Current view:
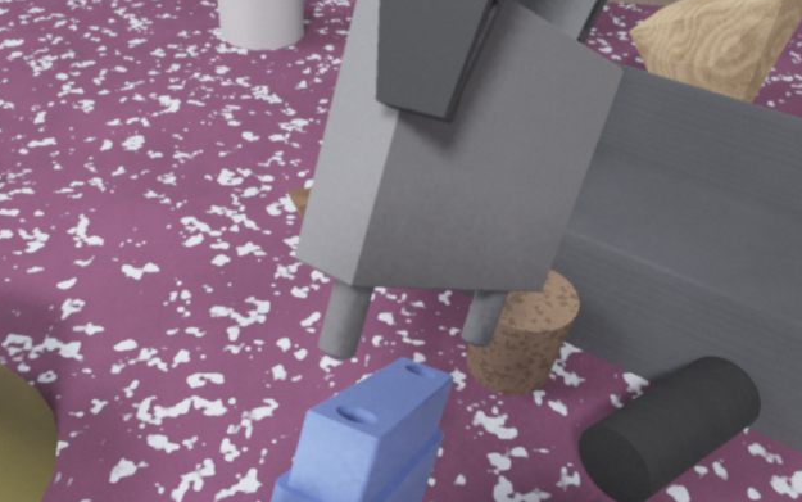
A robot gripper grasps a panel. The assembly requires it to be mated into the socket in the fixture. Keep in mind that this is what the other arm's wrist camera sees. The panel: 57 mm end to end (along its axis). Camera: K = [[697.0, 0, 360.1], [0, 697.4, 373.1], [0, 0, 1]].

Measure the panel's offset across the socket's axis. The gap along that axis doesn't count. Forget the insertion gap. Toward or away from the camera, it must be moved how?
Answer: Away from the camera
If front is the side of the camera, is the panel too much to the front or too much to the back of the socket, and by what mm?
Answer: Too much to the front, 8.9 mm.
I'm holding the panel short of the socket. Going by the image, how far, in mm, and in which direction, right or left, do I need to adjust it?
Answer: 1.3 mm, left
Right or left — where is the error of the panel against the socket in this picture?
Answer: Right
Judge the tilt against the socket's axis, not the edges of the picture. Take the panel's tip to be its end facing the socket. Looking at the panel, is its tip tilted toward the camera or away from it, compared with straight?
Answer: away
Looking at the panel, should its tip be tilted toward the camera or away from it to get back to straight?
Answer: toward
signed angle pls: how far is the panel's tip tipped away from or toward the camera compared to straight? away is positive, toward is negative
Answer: +2°
